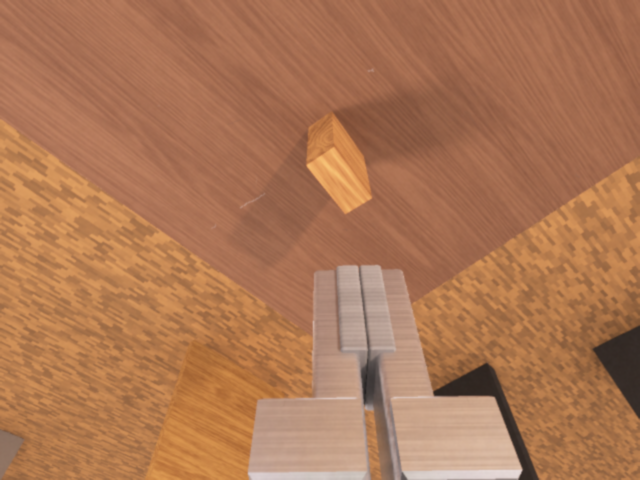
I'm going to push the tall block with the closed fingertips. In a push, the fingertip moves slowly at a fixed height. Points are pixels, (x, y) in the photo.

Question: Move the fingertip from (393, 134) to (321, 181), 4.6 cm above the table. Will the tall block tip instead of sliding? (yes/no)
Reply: yes
